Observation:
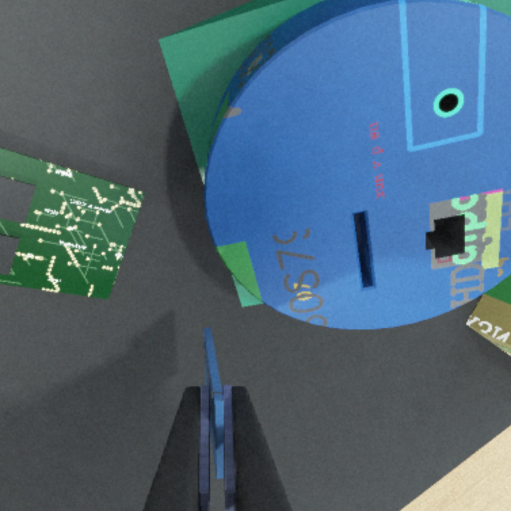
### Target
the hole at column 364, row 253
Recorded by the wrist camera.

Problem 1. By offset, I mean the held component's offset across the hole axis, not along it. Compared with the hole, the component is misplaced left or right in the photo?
Left
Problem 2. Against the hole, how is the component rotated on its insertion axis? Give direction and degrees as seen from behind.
Clockwise 15°
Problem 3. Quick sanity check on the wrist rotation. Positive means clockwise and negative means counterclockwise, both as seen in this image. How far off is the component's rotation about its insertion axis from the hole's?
15°
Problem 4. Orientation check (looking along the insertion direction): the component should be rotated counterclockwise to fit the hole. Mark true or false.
True
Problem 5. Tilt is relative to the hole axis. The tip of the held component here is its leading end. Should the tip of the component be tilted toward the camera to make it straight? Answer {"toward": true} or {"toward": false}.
{"toward": true}
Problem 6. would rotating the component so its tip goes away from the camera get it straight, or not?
no
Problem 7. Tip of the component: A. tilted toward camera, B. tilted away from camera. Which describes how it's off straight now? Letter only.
B
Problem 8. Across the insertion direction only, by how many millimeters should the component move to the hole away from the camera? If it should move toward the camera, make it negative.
-27.0 mm
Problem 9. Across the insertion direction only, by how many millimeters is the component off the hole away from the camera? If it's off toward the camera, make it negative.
+27.0 mm
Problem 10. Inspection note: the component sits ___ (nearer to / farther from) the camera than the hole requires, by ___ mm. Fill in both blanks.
Farther from, 27.0 mm
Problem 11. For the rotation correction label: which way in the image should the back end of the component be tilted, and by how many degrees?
Left, 10°
